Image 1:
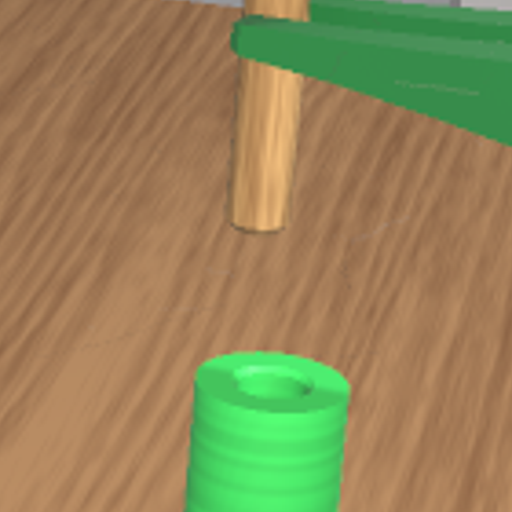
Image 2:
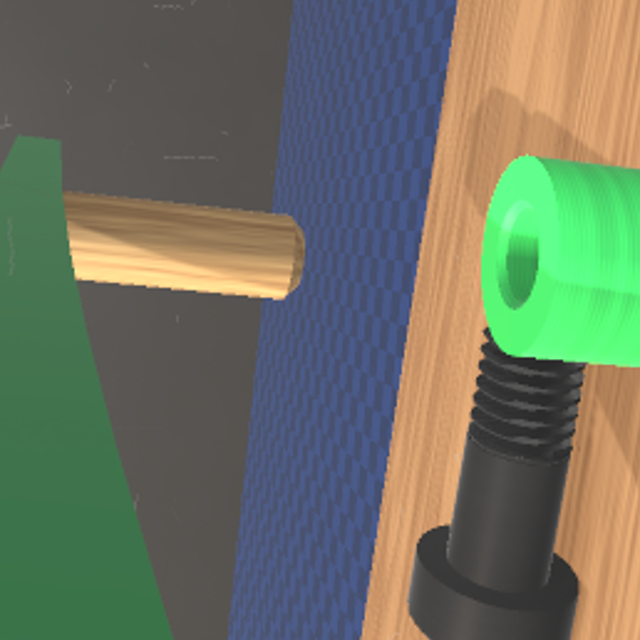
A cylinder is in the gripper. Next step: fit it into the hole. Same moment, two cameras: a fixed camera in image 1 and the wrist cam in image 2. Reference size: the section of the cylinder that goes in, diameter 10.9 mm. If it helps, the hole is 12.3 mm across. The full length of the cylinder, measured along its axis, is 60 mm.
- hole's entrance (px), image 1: (272, 381)
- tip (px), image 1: (256, 228)
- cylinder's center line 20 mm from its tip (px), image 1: (266, 111)
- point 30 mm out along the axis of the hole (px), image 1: (287, 211)
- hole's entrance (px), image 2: (517, 254)
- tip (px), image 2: (298, 258)
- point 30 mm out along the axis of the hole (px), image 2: (293, 230)
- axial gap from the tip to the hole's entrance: 28.0 mm
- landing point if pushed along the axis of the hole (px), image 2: (500, 279)
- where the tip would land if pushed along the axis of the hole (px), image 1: (242, 388)

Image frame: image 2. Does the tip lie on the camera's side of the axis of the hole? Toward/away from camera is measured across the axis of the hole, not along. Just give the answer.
no
